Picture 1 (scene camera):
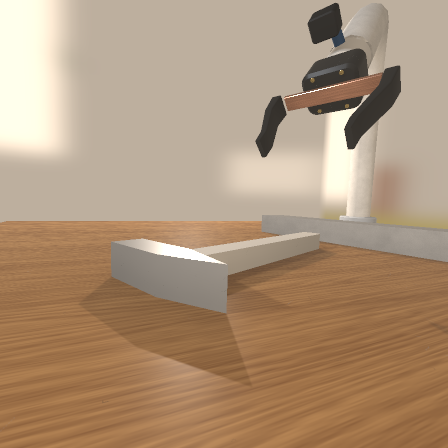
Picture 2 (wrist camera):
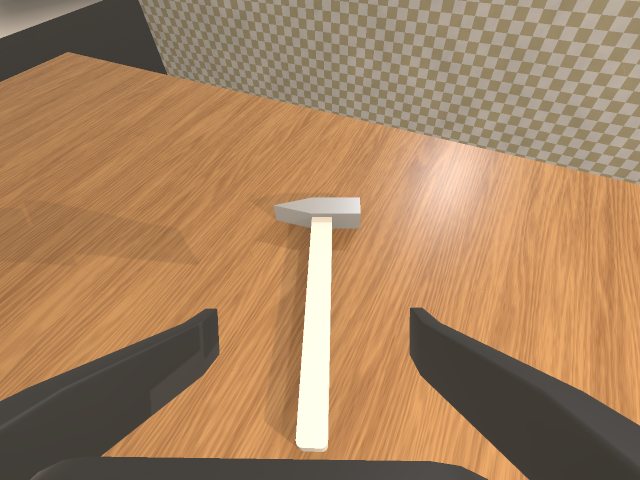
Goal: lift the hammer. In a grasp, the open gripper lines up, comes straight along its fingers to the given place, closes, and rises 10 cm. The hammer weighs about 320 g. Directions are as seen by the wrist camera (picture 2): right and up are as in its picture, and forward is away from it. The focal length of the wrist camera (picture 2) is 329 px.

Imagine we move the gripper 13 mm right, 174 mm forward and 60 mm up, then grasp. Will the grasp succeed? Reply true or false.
true

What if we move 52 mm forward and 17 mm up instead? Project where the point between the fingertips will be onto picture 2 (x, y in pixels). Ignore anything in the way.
(314, 282)

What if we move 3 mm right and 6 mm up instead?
(320, 318)
